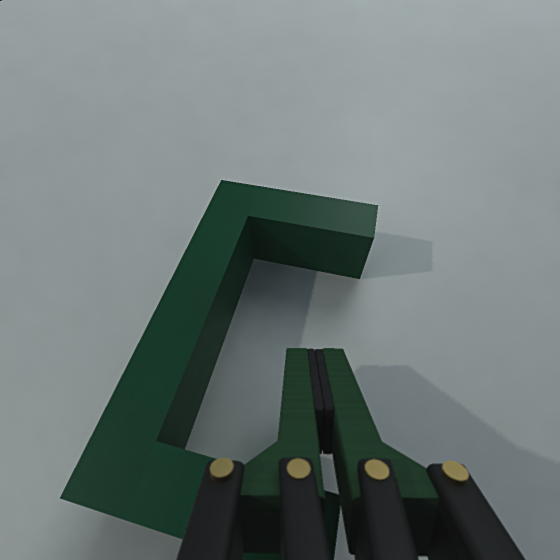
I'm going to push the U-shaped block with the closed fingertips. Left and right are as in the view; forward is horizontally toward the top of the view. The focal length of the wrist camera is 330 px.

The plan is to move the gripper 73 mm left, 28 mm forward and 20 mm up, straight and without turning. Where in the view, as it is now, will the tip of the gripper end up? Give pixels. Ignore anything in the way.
[109, 274]

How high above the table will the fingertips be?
42 mm

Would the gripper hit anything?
Yes

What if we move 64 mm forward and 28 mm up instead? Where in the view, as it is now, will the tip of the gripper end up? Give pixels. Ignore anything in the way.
[310, 183]

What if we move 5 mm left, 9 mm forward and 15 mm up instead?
[299, 326]
